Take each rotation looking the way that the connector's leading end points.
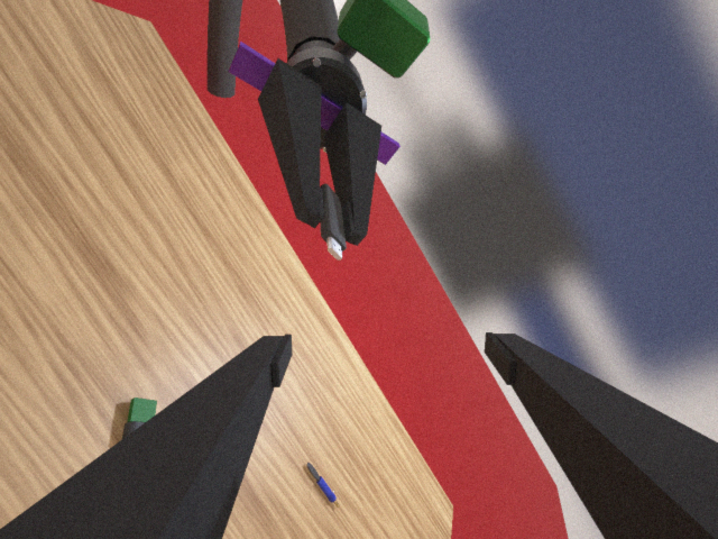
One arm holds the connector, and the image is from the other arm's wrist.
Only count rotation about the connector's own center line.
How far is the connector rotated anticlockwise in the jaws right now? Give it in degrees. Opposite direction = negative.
+22.8
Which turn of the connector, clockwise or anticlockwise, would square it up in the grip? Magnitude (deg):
clockwise, 22.8°
